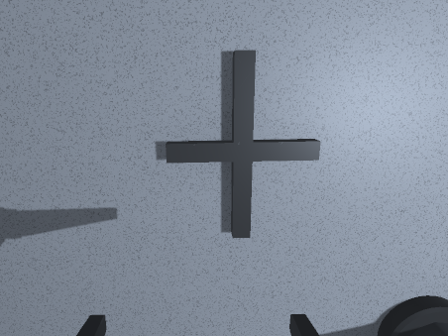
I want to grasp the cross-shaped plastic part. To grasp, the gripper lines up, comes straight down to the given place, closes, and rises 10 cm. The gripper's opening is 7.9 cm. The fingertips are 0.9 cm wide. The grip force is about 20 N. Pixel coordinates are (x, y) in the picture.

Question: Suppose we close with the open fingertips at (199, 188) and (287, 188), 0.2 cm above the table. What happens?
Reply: It's held firmly, and lifts cleanly.
